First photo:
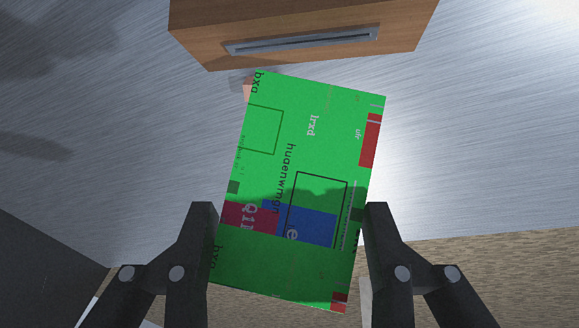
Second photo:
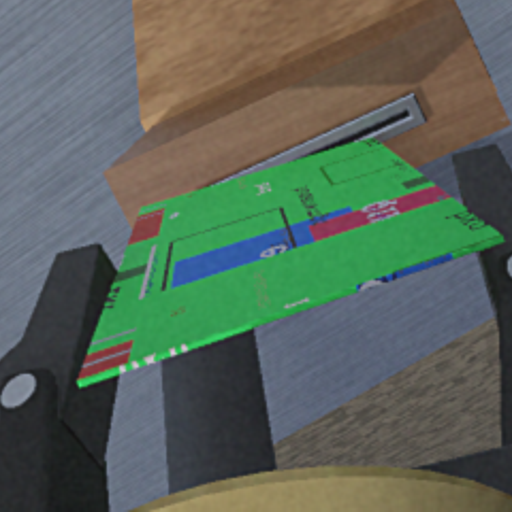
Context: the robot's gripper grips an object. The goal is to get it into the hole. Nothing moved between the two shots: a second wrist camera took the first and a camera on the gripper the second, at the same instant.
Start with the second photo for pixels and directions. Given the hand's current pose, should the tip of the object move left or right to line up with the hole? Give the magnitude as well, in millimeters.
9.6 mm right

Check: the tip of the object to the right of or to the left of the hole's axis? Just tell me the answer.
left

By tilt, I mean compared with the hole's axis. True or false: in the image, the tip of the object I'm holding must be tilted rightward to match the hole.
True

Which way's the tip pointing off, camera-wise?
Away from the camera.

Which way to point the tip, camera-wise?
Toward the camera.

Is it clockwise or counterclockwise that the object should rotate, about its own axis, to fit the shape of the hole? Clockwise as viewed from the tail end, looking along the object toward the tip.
counterclockwise

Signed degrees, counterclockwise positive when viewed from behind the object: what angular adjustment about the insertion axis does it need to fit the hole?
+11
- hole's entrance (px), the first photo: (298, 43)
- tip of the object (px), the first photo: (320, 82)
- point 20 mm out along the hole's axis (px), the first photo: (299, 90)
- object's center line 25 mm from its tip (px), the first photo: (308, 141)
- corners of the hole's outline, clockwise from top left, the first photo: (235, 49), (368, 34), (367, 36), (236, 51)
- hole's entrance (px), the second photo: (307, 159)
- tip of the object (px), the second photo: (260, 172)
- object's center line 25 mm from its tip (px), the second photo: (267, 197)
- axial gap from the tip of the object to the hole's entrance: 14.9 mm
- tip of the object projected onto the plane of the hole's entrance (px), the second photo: (268, 154)
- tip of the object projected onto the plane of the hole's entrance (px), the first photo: (320, 48)

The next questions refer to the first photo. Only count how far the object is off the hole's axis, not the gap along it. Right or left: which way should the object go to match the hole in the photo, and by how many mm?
Left, 8.7 mm

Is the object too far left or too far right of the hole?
right
